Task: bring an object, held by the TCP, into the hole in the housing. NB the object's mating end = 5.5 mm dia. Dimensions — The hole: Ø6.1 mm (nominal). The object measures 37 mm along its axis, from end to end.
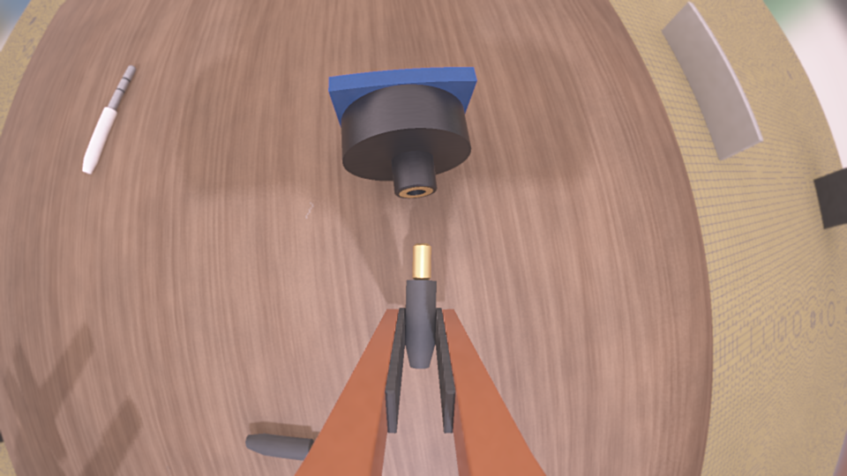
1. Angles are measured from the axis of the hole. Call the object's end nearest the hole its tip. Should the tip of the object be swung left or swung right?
It should be swung left.
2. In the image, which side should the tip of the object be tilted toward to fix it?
Left
